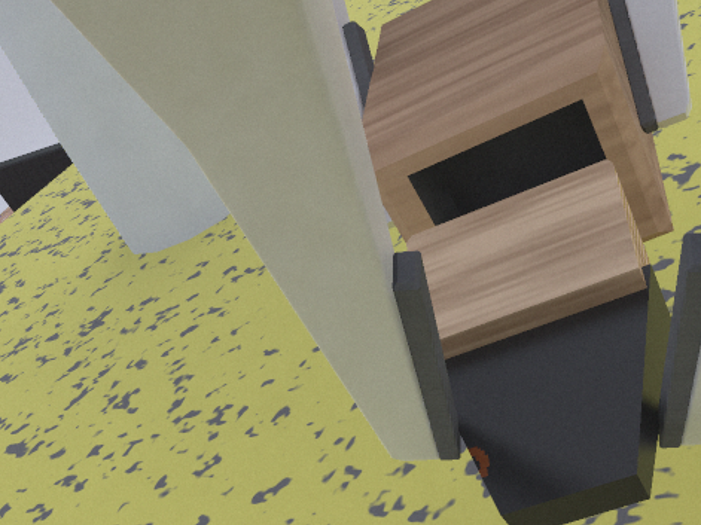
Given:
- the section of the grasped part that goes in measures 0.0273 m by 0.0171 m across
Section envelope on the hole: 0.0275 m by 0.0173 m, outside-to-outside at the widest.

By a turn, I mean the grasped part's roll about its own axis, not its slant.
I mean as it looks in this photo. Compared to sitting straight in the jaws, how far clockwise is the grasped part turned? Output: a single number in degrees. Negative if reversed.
-18

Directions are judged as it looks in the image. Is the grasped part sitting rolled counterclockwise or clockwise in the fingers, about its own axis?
Counterclockwise

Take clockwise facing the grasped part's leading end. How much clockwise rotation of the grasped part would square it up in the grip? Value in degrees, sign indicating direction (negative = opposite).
-18

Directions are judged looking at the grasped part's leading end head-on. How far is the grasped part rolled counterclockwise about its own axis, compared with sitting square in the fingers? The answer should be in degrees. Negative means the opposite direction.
-18
